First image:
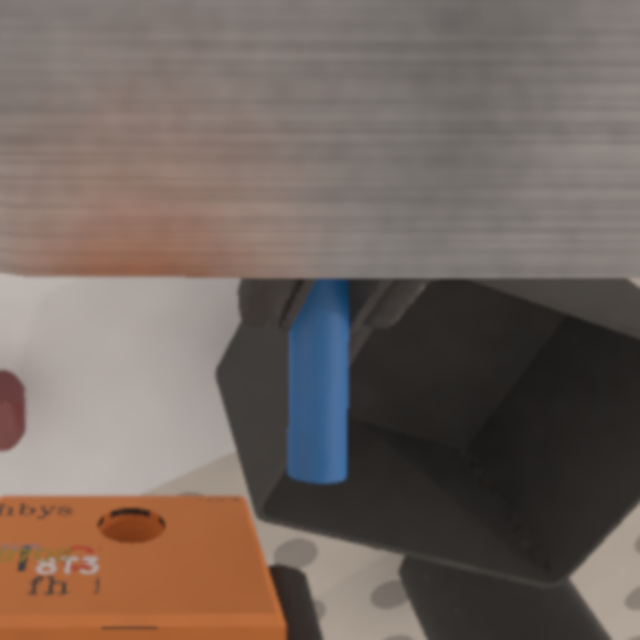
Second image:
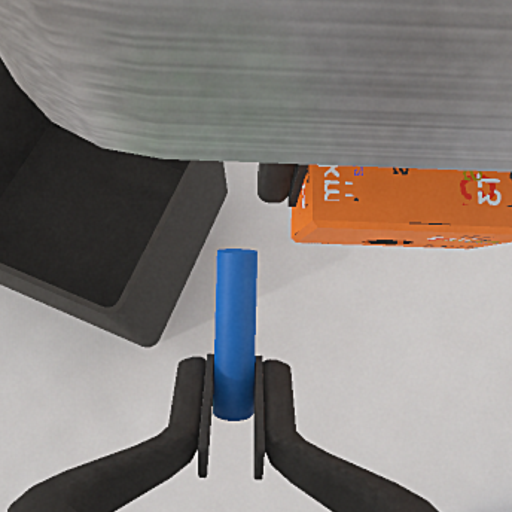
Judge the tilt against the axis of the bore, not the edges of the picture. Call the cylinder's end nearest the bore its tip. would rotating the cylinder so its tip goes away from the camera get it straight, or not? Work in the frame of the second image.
yes

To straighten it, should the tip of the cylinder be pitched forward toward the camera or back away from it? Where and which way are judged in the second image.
The tip should be pitched back away from the camera.

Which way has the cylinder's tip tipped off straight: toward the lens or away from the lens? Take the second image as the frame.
Toward the lens, by 11°.

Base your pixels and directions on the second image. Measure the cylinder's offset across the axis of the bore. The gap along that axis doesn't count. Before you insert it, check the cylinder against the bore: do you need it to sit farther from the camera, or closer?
Closer

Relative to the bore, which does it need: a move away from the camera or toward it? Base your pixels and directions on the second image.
toward

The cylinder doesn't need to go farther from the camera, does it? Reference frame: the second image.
No, it doesn't.

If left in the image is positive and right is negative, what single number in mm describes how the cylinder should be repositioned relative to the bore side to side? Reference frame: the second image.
-32.0 mm
